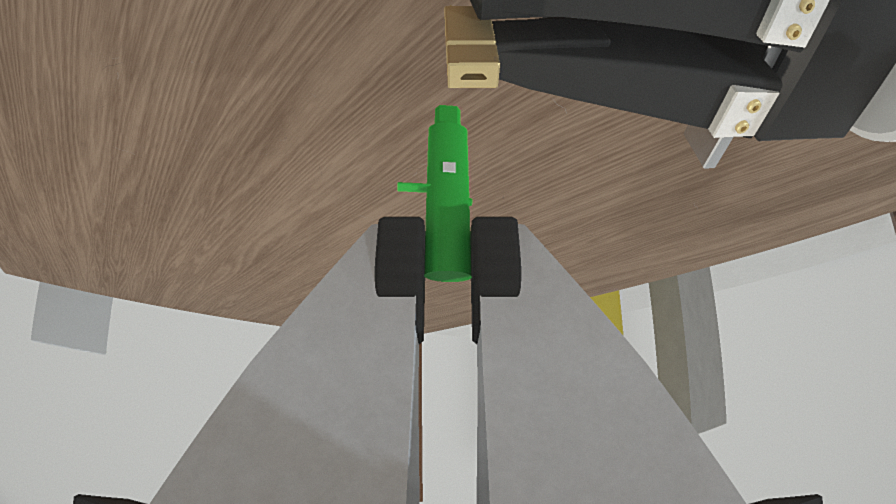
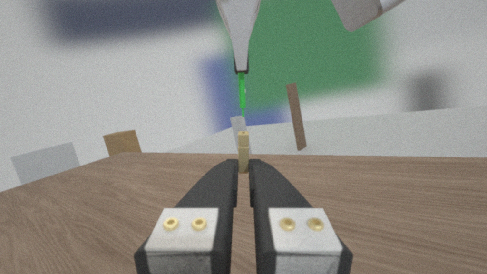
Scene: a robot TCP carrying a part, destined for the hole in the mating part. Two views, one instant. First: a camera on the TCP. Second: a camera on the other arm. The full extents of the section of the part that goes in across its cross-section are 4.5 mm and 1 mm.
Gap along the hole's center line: 8.7 mm
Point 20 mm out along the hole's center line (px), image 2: x=243, y=98
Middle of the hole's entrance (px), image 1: x=473, y=76
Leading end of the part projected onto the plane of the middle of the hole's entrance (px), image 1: x=446, y=77
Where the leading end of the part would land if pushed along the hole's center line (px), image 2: x=243, y=131
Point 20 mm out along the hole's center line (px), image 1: x=482, y=153

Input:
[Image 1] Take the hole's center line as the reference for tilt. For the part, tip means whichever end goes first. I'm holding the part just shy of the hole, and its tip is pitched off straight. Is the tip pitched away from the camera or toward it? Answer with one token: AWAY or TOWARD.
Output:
TOWARD

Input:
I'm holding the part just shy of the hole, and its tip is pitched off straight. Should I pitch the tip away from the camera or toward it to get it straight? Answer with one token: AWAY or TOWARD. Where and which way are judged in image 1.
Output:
AWAY
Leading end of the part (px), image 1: x=447, y=107
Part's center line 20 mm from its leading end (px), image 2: x=241, y=82
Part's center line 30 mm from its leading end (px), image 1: x=447, y=259

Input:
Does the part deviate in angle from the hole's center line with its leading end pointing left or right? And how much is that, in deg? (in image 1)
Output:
Right, 2°
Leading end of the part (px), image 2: x=243, y=116
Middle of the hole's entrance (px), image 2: x=243, y=132

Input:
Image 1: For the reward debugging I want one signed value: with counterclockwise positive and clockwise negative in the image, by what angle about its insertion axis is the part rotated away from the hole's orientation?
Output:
-6°

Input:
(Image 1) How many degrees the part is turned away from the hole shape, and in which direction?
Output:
6° clockwise
